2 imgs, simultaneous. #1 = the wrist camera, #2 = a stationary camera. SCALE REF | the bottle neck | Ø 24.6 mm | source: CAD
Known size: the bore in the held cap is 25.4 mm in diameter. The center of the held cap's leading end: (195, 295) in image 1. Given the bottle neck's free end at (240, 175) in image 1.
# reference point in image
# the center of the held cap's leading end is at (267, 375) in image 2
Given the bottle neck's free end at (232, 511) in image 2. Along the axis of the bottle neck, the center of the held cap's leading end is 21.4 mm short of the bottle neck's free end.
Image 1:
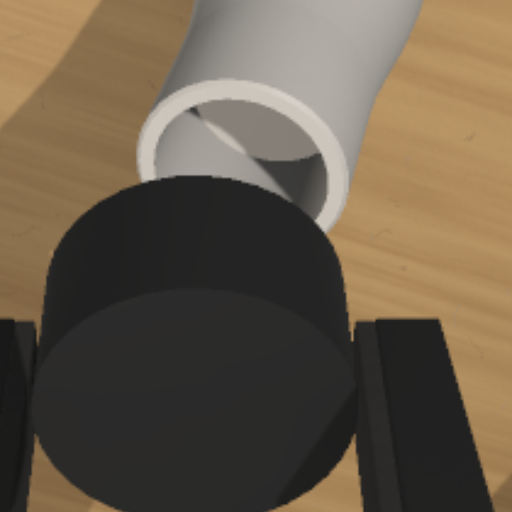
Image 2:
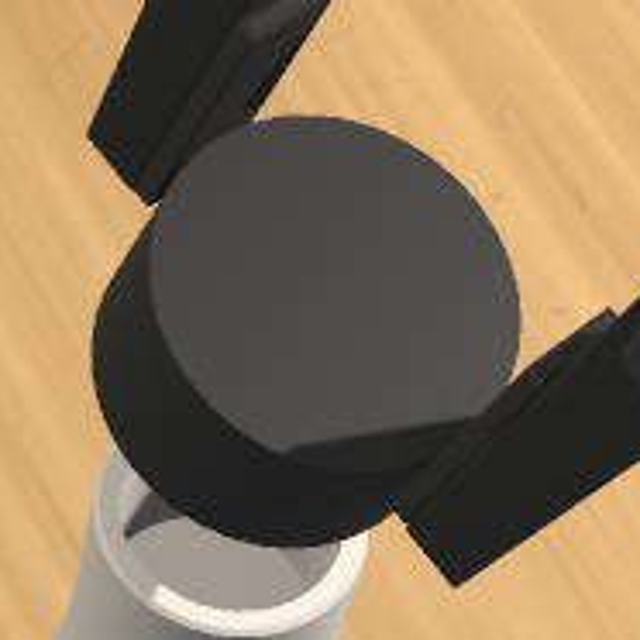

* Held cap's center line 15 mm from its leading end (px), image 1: (195, 397)
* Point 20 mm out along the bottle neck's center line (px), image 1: (198, 286)
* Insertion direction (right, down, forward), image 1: [0.24, -0.60, 0.76]
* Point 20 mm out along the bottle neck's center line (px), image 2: (266, 384)
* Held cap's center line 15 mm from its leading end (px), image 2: (327, 300)
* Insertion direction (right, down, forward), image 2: [-0.09, 0.60, 0.80]
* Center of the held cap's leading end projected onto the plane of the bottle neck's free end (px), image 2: (231, 511)
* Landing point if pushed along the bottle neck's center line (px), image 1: (239, 175)

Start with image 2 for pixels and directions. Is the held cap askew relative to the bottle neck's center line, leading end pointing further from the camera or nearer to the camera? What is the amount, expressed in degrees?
Further, 7°

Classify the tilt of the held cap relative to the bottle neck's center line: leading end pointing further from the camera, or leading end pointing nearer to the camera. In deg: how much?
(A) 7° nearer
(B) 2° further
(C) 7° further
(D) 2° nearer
C

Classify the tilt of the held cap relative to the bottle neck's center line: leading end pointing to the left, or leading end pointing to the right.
Left

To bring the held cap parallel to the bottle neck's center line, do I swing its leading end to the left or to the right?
Right

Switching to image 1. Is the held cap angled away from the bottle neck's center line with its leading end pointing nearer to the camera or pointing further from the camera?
Further

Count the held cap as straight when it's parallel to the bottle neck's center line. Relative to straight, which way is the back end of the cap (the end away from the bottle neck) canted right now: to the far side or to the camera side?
Camera side
